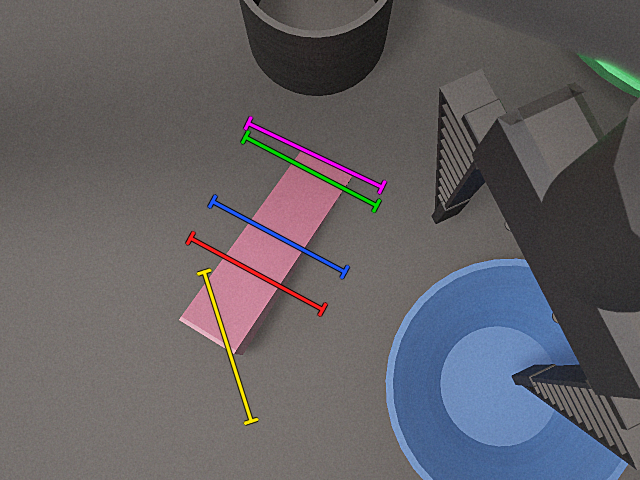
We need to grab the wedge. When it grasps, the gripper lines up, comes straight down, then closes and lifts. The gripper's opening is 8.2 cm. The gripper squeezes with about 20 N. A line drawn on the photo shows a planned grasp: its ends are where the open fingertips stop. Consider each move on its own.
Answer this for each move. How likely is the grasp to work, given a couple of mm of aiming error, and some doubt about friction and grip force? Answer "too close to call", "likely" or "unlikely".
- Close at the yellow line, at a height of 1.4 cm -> unlikely
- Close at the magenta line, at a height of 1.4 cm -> unlikely
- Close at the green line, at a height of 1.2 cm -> unlikely
